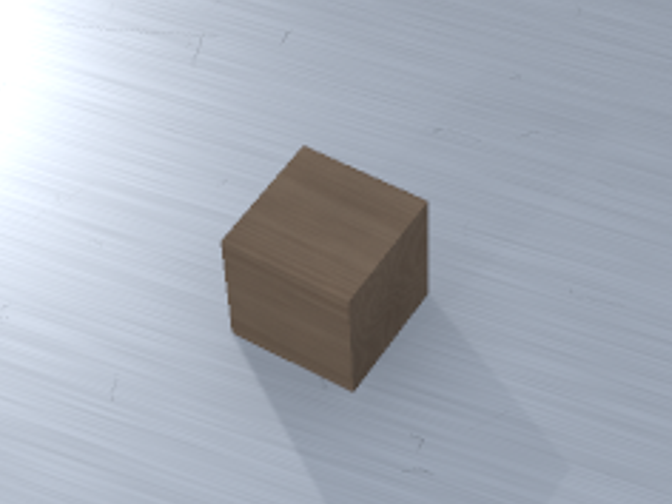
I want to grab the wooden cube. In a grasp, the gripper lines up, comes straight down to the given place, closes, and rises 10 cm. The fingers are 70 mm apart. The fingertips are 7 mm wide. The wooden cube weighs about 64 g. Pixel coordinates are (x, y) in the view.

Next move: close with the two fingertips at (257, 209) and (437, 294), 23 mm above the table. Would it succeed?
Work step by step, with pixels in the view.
Way in: clear.
The fingers overlap it by 24 mm from their tips.
Width at the pads: 46 mm
Once gripped, the pads press on it head-on.
Weight: about 64 g
Center of mass: (328, 268), 9 mm horizontally from the middle of where it's gripped
The pads can hold that.
Answer: Yes.
